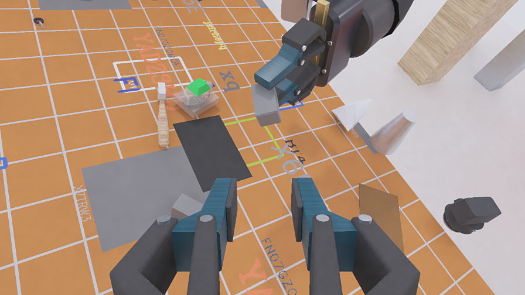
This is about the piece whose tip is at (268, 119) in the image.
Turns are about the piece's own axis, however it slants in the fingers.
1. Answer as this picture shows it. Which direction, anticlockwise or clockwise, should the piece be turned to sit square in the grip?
Clockwise
